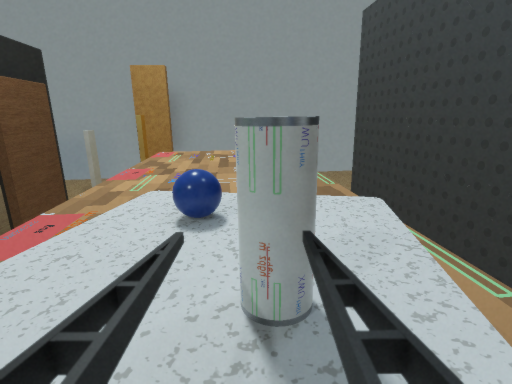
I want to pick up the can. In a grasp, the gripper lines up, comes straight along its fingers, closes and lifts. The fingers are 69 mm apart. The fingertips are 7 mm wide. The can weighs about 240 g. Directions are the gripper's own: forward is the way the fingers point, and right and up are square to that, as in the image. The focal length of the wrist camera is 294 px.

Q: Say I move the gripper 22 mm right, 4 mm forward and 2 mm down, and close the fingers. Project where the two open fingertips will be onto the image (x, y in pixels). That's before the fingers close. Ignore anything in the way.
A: (223, 237) and (339, 236)

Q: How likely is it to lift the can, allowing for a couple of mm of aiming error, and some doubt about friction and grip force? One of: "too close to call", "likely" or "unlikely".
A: unlikely
